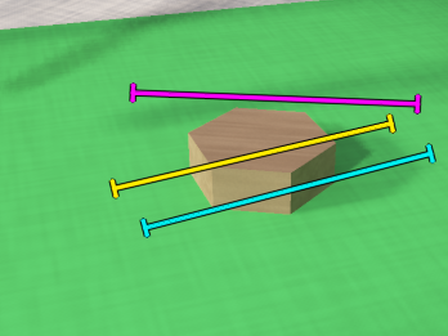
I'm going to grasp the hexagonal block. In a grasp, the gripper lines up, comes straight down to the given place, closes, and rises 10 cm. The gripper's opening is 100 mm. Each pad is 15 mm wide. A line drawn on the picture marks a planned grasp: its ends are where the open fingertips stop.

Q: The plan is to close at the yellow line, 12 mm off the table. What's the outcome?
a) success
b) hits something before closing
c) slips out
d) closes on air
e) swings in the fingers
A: a
